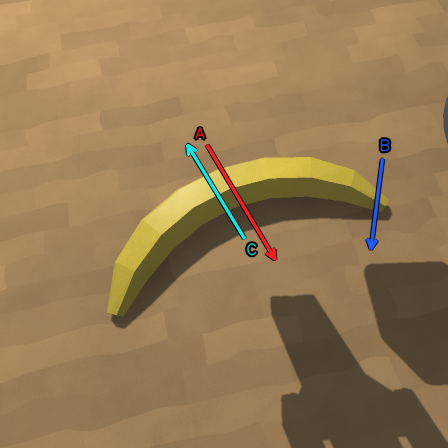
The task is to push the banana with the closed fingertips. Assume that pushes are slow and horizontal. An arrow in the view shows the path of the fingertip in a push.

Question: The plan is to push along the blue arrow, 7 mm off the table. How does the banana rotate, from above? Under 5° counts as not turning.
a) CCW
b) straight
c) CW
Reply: c
